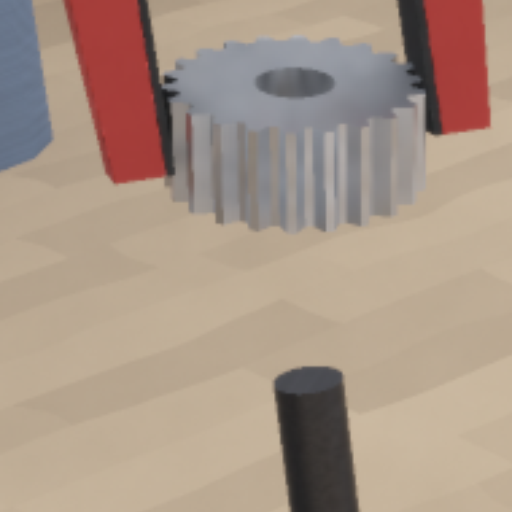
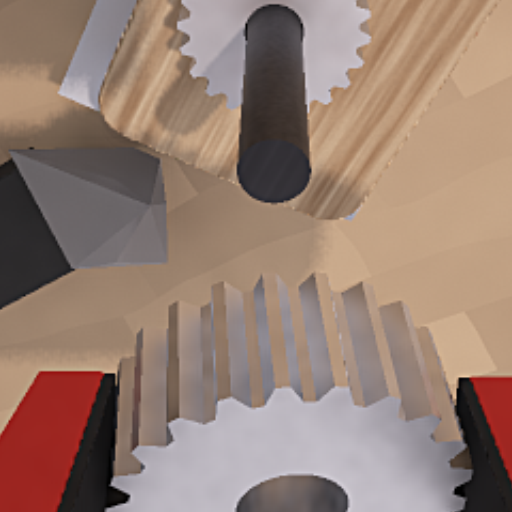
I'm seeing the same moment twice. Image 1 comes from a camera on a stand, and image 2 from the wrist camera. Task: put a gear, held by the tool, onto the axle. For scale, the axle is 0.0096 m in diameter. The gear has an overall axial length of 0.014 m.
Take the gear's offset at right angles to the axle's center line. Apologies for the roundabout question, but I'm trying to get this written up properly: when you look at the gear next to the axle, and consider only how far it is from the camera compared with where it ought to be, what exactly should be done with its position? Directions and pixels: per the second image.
Move it closer to the camera
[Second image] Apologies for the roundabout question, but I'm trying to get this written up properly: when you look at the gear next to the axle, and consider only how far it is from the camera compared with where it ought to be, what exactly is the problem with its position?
It's too far from the camera
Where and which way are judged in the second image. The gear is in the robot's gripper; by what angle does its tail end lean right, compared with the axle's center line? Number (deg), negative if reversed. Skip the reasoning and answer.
+5.0
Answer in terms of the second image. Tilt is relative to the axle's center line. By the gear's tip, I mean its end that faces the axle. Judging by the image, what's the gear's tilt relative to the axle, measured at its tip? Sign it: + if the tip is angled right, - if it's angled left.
-5.0°
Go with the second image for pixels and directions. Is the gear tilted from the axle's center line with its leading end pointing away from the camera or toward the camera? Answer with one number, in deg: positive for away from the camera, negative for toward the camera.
-5.4
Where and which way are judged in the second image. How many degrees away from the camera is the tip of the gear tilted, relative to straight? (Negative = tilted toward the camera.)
-5.4°
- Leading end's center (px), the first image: (295, 179)
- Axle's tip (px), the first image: (308, 379)
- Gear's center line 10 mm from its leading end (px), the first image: (295, 108)
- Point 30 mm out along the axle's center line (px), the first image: (282, 174)
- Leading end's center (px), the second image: (278, 392)
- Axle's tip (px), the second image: (273, 172)
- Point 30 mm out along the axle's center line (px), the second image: (273, 324)
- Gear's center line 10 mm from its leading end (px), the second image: (288, 474)
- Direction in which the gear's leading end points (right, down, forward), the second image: [-0.08, -0.61, 0.79]
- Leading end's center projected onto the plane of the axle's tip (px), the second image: (278, 221)
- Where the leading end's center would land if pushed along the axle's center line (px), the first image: (323, 400)
